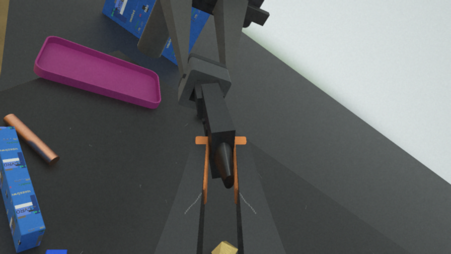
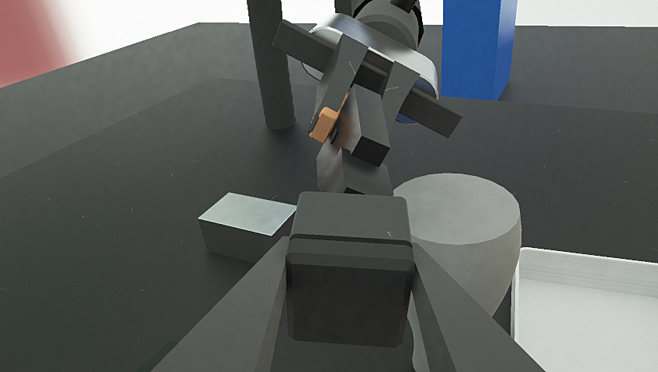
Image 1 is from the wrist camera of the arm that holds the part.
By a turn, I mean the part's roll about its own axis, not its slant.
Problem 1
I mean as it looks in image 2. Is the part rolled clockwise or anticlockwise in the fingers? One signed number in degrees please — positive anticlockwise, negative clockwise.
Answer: +1
